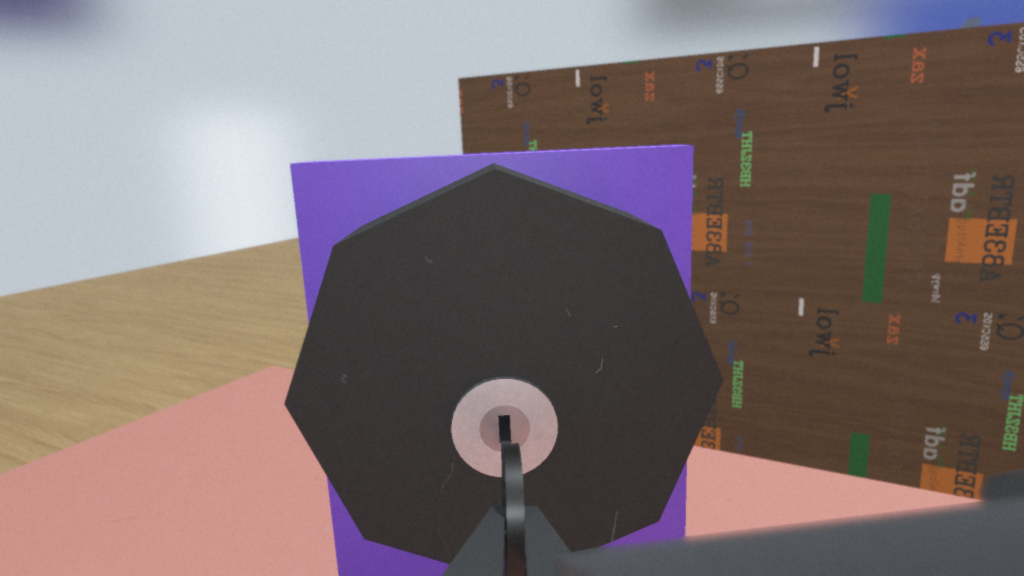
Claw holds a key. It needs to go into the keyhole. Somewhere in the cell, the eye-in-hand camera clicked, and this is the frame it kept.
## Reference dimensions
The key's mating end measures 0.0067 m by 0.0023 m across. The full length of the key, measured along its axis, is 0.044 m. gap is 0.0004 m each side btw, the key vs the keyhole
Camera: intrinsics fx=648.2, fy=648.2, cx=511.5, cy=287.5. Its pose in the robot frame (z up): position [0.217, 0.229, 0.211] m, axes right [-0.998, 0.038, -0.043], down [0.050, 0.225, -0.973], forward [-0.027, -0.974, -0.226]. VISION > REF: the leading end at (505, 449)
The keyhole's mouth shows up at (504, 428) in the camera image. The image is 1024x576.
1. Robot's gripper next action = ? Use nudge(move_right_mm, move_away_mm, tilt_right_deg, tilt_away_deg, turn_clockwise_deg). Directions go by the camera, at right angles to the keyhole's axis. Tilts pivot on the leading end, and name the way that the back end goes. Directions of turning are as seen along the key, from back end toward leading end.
nudge(0.2, -4.5, -1, 4, -3)

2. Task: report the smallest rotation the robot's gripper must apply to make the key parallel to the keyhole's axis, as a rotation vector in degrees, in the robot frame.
[-4, 0, -1]

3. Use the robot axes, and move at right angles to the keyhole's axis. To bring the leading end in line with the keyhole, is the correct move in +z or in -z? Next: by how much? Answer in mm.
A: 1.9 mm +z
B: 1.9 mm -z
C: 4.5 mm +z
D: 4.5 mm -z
C

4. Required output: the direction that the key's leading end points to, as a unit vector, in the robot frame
[0.02, -1.00, -0.06]

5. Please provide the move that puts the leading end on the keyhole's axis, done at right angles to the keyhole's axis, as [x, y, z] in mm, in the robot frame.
[-0.1, 0.0, 4.5]

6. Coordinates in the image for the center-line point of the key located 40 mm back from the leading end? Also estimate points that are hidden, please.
(514, 534)

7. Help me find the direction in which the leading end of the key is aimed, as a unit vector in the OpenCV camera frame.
[-0.05, -0.16, 0.99]

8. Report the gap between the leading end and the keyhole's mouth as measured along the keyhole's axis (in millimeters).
2.0 mm

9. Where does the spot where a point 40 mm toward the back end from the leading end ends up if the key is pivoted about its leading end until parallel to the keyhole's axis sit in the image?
(511, 547)

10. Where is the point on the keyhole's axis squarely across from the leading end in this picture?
(505, 432)

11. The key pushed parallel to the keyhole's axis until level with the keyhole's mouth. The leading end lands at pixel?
(505, 445)
